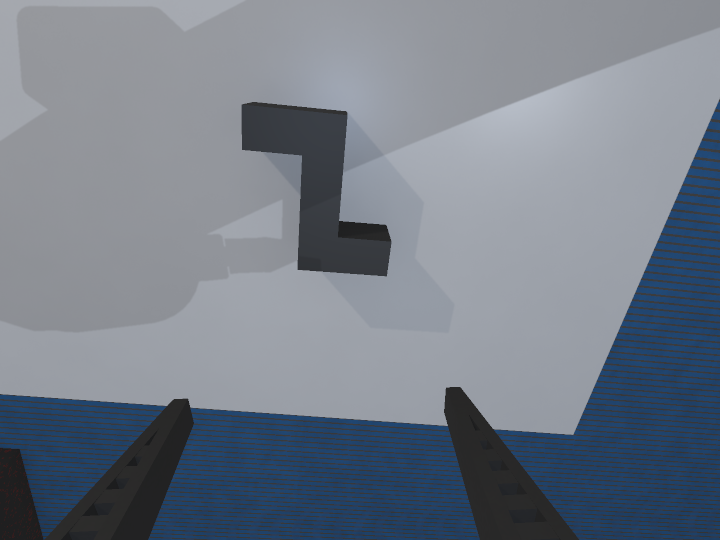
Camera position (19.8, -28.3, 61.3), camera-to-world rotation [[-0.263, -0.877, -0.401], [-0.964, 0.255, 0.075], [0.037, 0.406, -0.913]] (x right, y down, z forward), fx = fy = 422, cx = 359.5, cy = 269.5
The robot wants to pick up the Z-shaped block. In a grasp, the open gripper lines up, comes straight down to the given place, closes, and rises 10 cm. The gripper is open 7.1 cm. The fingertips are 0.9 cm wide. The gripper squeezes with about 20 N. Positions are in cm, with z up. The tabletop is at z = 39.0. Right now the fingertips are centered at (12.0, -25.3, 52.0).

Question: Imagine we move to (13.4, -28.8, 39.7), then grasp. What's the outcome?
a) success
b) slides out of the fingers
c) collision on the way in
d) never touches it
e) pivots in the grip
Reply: c

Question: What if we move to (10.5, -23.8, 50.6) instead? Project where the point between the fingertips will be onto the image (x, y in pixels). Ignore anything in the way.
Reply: (290, 419)

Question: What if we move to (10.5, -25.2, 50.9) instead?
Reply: (330, 418)

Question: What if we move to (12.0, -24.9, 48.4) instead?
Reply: (313, 337)

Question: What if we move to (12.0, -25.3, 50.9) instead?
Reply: (321, 379)
